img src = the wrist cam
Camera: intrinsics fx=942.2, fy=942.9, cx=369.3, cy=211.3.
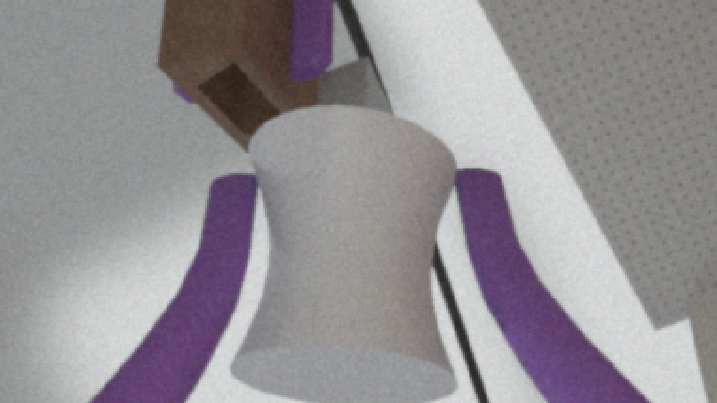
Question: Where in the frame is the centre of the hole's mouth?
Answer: [244, 105]
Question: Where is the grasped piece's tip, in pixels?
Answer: [358, 93]
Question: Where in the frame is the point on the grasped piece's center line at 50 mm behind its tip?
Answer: [346, 379]
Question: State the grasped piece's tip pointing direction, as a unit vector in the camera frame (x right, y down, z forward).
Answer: [0.03, -0.92, 0.38]
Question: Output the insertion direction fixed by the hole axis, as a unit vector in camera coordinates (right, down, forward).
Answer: [-0.01, -0.90, 0.44]
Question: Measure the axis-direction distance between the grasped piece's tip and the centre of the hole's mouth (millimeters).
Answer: 1.2 mm
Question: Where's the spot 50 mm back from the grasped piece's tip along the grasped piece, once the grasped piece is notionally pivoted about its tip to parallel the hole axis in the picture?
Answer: [359, 374]
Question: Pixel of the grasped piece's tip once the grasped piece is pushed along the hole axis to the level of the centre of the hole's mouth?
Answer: [358, 87]
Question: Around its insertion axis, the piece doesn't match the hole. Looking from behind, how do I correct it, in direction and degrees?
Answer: Counter-clockwise by 8°
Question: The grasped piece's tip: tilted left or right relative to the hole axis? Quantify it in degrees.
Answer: Right, 2 degrees
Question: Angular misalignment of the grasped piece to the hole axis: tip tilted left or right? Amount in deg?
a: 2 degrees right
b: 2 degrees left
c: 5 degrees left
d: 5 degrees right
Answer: a
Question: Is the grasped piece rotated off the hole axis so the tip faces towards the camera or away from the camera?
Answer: Towards
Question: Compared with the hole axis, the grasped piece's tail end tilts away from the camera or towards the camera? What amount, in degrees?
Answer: Away, 4 degrees
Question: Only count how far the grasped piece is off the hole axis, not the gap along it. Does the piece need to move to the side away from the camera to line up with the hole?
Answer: Yes
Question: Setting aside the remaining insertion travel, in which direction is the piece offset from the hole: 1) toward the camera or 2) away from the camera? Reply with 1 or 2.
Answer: 1
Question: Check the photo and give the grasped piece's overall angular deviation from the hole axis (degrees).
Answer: 4 degrees
